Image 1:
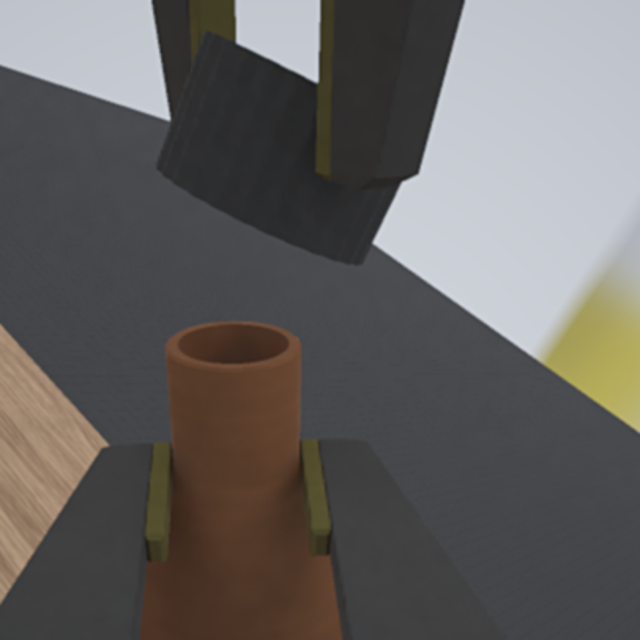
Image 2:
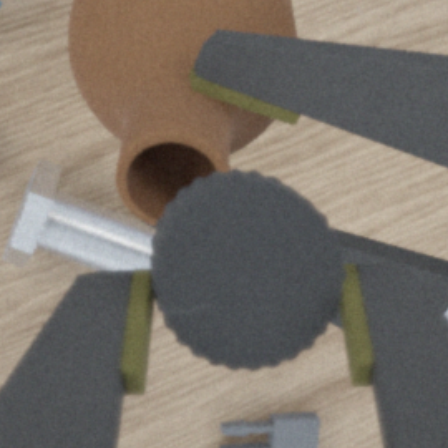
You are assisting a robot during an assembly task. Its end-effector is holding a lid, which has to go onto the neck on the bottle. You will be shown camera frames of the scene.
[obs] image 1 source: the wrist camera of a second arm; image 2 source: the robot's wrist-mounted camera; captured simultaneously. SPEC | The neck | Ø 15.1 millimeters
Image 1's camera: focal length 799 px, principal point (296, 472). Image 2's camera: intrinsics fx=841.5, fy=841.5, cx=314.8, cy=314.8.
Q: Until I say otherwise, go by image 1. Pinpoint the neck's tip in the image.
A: (233, 342)
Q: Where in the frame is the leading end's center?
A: (261, 214)
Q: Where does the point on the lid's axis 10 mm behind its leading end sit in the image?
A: (307, 107)
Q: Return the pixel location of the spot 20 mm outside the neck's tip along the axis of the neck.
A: (228, 150)
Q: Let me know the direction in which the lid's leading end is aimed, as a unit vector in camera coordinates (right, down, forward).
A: [-0.42, 0.83, 0.37]
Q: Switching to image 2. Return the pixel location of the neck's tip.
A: (173, 183)
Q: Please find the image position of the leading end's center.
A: (238, 256)
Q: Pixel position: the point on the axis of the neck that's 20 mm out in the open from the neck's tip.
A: (165, 275)
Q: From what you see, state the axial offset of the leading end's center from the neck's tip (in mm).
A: 15
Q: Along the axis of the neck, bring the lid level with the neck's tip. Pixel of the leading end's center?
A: (236, 187)
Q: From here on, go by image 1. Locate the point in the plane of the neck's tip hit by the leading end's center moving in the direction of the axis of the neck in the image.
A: (263, 369)
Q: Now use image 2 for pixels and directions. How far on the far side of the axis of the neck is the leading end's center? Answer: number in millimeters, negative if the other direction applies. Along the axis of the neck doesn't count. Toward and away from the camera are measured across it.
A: 0
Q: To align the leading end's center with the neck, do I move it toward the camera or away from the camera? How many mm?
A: 0 mm
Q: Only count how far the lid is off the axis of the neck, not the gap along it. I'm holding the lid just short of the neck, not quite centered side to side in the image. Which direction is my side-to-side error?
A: Rightward.
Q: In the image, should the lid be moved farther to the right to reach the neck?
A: No
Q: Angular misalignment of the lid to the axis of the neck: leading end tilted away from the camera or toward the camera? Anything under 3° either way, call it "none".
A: Away
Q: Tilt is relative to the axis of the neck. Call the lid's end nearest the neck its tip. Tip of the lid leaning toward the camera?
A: No
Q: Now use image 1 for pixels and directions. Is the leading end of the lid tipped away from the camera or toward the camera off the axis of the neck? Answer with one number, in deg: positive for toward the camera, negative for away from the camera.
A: 4
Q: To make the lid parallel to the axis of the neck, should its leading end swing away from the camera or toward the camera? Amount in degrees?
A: 4° away
